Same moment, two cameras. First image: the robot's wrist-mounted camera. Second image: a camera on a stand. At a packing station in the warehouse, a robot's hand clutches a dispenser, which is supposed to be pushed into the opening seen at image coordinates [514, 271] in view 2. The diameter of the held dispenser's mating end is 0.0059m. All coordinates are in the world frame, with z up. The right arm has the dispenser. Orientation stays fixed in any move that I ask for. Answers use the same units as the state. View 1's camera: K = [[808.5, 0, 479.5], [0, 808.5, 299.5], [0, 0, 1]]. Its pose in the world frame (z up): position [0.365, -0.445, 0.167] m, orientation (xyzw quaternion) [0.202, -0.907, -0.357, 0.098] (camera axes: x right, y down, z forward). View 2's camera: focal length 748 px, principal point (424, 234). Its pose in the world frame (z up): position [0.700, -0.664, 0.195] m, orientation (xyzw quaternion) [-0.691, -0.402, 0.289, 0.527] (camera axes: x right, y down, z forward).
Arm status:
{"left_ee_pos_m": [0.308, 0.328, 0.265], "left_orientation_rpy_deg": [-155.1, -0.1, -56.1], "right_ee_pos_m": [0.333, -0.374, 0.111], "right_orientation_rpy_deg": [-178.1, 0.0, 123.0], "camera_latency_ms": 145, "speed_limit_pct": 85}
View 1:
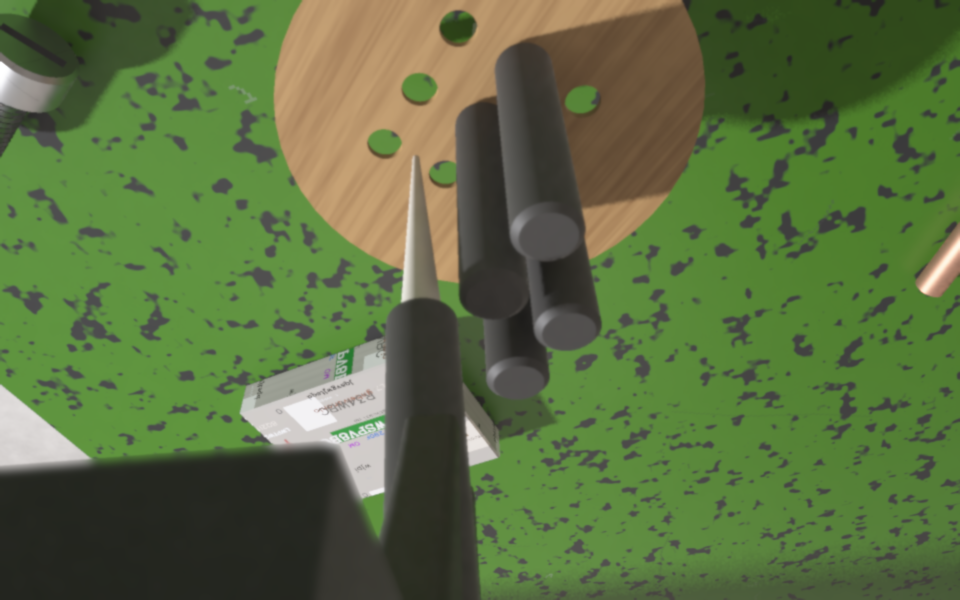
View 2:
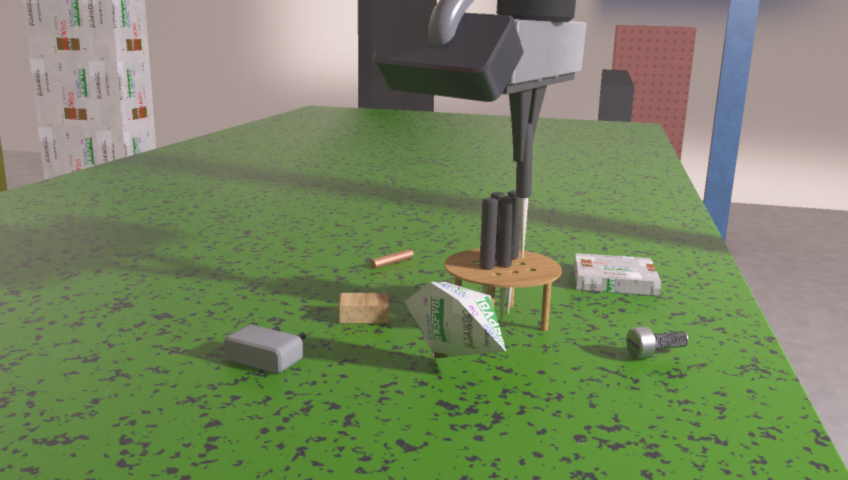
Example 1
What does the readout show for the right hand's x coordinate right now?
0.333 m

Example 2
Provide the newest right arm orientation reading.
[-178.1, 0.0, 123.0]

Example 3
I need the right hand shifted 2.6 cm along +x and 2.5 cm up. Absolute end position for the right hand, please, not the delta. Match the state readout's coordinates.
[0.359, -0.374, 0.136]
